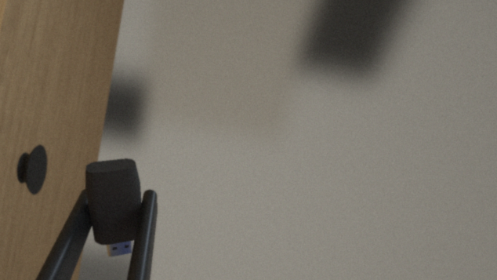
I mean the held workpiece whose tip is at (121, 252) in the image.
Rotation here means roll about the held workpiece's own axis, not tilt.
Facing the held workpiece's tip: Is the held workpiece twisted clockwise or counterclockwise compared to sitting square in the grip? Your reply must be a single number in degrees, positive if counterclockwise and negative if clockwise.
-16
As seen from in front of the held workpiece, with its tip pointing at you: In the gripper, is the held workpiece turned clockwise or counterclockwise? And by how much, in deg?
16° clockwise
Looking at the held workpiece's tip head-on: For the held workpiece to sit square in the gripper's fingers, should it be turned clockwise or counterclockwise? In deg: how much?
16° counterclockwise
